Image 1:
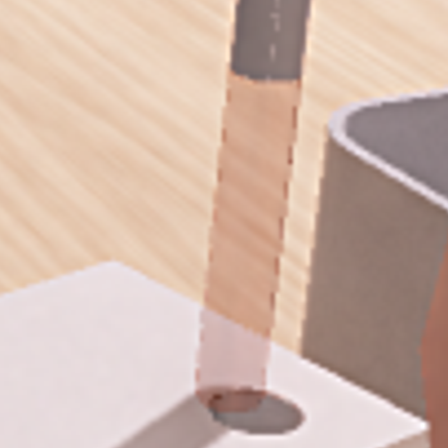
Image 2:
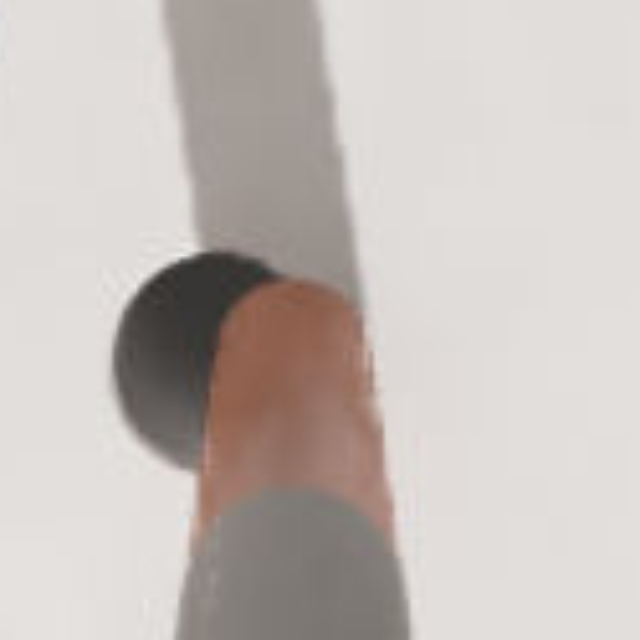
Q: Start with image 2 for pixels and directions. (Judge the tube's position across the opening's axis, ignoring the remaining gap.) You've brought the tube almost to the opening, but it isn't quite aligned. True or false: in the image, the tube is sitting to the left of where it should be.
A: False
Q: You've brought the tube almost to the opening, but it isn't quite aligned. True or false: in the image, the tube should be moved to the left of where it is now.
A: True
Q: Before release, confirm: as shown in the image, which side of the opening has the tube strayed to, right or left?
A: Right
